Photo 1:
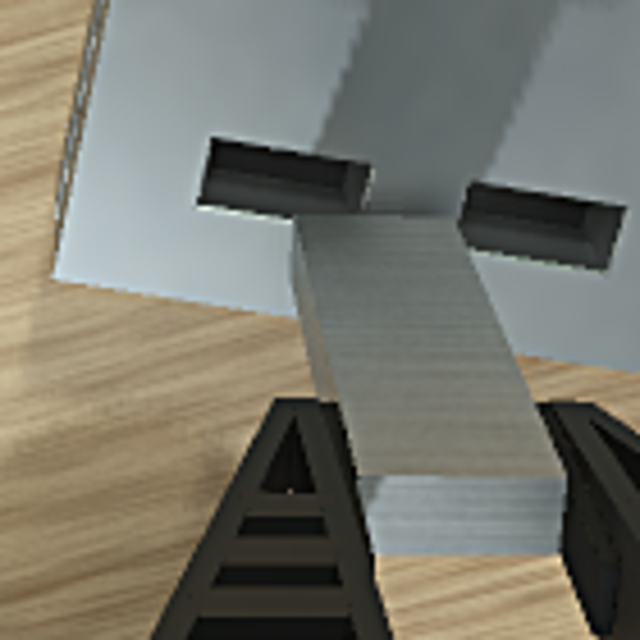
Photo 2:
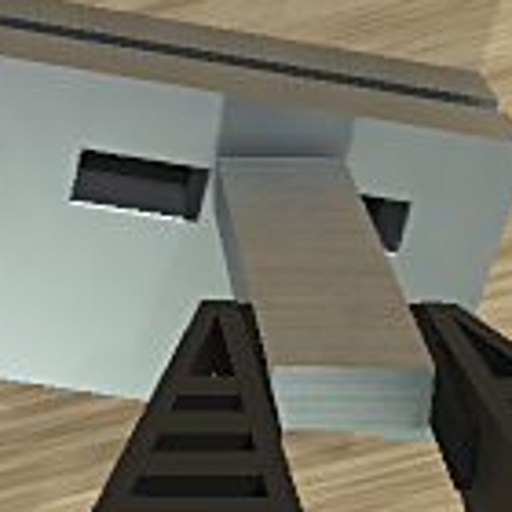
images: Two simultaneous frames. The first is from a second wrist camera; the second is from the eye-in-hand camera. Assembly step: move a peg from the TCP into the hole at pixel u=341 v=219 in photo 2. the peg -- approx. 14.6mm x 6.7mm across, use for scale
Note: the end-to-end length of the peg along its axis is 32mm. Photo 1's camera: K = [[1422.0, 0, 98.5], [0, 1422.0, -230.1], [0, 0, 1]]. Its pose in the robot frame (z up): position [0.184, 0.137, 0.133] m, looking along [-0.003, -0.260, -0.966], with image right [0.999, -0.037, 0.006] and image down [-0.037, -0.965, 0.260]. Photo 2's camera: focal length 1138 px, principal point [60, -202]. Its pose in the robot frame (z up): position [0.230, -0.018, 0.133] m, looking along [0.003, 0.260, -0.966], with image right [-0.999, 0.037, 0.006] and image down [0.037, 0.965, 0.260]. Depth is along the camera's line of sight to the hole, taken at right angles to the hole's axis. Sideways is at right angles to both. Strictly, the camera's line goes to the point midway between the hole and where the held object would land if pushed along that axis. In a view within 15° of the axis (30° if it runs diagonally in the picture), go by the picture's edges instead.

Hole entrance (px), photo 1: [285, 186]
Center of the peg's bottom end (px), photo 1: [371, 247]
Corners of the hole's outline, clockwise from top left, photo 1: [213, 139], [373, 166], [355, 232], [198, 206]
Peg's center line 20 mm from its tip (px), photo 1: [419, 396]
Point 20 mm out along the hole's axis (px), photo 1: [319, 324]
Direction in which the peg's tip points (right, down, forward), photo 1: [-0.01, -0.26, 0.97]
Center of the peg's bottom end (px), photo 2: [278, 182]
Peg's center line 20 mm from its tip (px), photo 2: [317, 302]
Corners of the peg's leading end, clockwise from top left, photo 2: [216, 156], [344, 157], [339, 208], [213, 207]
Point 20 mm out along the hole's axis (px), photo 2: [390, 341]
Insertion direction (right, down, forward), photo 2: [-0.01, -0.26, 0.97]
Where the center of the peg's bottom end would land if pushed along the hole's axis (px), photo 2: [276, 176]
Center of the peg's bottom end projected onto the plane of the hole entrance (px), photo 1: [368, 240]

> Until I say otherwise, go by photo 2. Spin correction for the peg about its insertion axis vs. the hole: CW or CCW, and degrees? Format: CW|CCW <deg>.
CW 10

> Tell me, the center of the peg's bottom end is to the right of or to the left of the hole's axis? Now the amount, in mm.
5 mm left

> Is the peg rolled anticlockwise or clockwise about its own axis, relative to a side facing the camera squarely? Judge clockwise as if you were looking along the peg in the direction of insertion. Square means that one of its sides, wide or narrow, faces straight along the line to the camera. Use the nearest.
Clockwise

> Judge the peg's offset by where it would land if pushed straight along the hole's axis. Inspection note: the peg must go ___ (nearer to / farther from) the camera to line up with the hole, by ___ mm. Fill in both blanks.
Farther from, 8 mm

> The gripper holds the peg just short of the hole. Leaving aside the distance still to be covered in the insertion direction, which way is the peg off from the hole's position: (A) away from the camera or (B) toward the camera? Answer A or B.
B

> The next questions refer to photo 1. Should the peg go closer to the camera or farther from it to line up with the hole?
Closer

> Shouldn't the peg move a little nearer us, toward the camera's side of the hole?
Yes

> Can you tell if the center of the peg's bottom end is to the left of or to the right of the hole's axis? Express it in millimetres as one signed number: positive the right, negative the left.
6
